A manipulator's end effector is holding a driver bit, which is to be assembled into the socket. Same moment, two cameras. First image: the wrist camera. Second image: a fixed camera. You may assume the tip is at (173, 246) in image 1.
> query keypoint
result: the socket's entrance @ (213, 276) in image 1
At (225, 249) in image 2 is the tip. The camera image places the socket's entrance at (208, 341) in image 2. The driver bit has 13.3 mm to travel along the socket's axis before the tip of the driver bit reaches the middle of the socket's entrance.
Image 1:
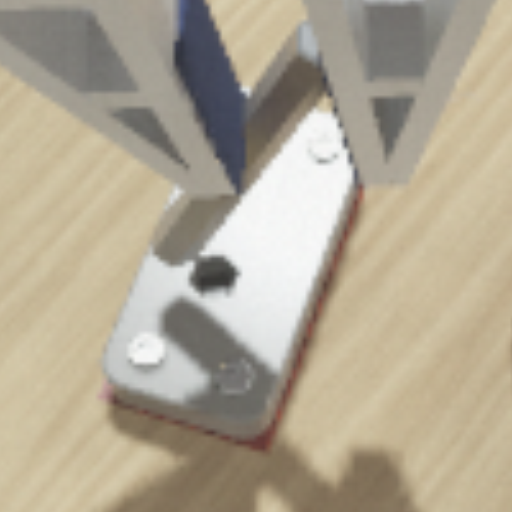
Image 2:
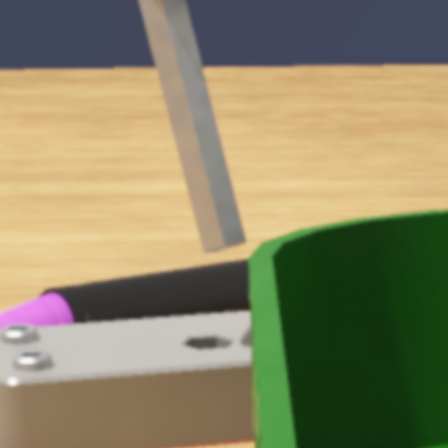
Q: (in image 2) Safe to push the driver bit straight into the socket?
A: Not yet. Swing the driver bit's tail end 13° to the right and 15° nearer to the camera, pivoting on its tip. Turn it 19° clockwise, as seen from its tail end. Shift the driver bit 2.4 mm to the left and 3.4 mm further from the camera. Then guide it straight in.
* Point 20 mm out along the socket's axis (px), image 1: (203, 227)
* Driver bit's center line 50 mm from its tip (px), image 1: (307, 65)
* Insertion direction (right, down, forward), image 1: [-0.20, 0.34, 0.92]
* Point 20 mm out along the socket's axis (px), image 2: (206, 191)
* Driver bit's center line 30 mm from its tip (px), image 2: (167, 19)
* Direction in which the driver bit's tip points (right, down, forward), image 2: [0.24, 0.97, 0.02]
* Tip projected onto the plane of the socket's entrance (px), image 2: (226, 349)
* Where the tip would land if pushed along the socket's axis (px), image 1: (181, 278)
